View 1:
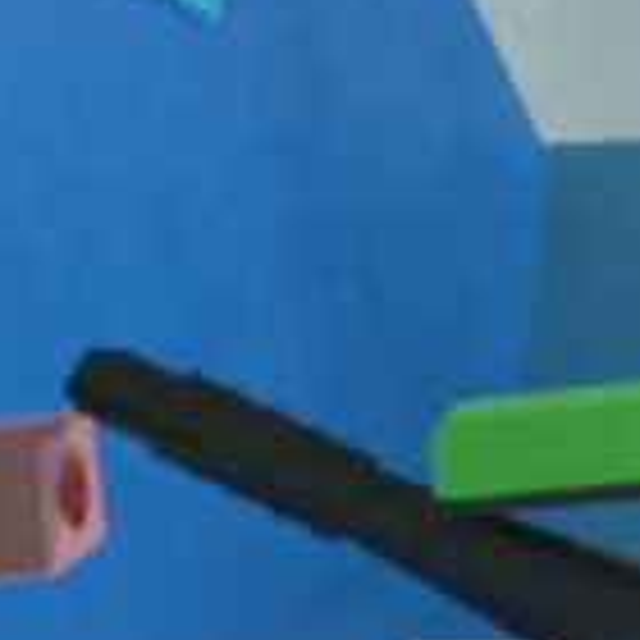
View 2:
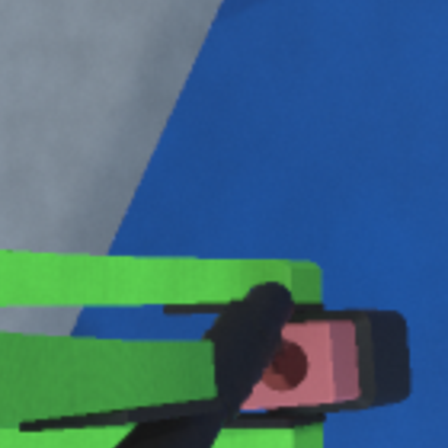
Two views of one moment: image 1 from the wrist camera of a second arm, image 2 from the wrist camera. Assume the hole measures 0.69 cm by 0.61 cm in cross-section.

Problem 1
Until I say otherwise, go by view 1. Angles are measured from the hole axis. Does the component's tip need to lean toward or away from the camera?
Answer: It needs to lean away from the camera.
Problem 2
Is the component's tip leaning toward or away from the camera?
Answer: It's leaning toward the camera.
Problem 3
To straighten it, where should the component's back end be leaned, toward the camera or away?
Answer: It should be leaned toward the camera.
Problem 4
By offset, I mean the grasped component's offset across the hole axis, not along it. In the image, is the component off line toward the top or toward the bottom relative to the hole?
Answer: Toward the top
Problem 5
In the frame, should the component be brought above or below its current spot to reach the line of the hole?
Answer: Below
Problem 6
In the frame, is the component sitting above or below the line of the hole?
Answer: Above
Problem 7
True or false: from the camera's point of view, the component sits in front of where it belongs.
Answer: True
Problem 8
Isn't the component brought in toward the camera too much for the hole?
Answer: Yes
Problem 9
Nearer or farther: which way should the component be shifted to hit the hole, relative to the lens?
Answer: Farther
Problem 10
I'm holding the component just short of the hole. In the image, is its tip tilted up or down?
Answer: Up
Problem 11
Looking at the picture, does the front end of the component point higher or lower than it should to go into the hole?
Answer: higher
